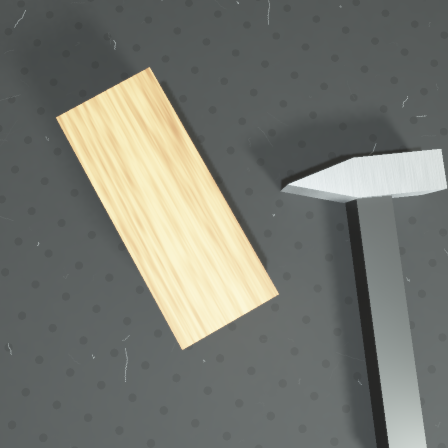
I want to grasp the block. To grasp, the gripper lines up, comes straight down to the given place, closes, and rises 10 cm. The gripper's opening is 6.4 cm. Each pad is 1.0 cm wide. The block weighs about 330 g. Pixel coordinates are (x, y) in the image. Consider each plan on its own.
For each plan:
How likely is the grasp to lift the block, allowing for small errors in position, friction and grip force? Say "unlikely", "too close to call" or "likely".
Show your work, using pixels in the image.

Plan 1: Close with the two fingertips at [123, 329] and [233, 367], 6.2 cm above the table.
Way in: clear.
Between the pads: nothing. They close 0.4 cm short of it.
Answer: unlikely

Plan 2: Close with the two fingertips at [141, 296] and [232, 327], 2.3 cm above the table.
Way in: clear.
The fingers overlap it by 3.5 cm from their tips.
They meet a corner or a slope.
That's too steep for friction to hold.
Answer: unlikely
